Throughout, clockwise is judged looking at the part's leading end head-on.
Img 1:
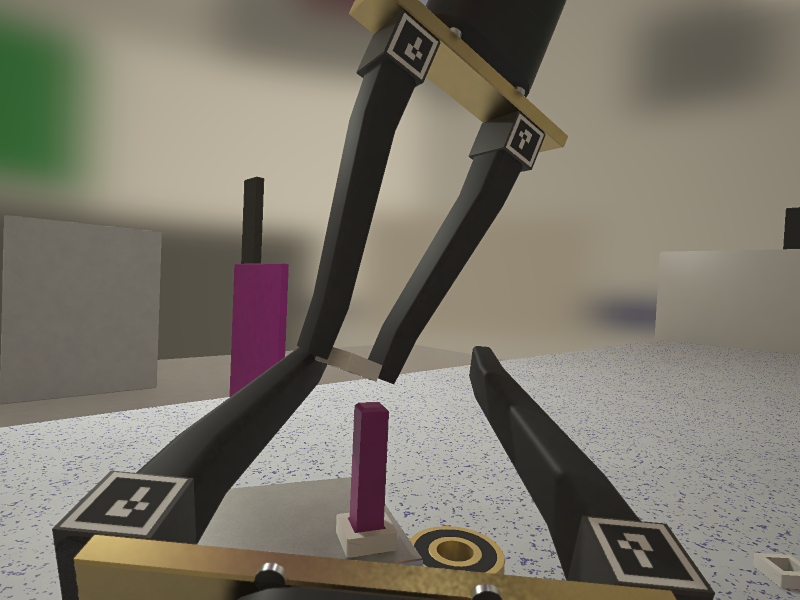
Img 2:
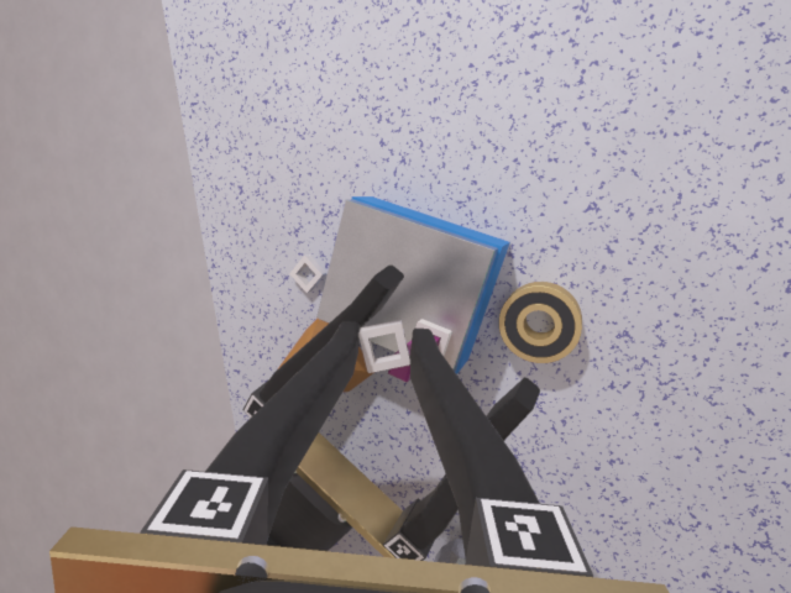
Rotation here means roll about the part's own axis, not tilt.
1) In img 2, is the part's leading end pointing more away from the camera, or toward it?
Away
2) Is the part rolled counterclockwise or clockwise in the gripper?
Clockwise
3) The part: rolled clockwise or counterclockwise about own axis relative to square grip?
Clockwise
